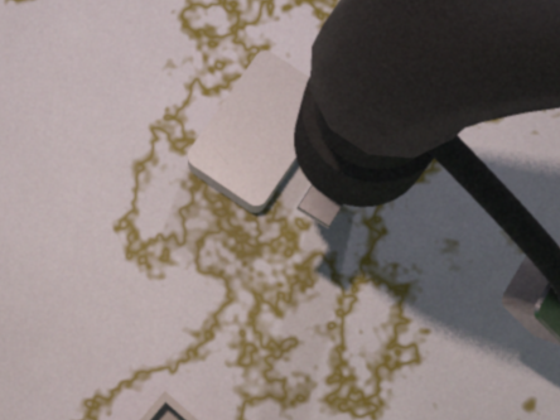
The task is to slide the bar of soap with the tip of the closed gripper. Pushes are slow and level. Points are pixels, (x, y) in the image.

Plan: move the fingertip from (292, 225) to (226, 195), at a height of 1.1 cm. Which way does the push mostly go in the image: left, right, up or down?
left

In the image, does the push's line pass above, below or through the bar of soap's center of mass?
Below it

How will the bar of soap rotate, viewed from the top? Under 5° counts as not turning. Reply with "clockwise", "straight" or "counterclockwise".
clockwise
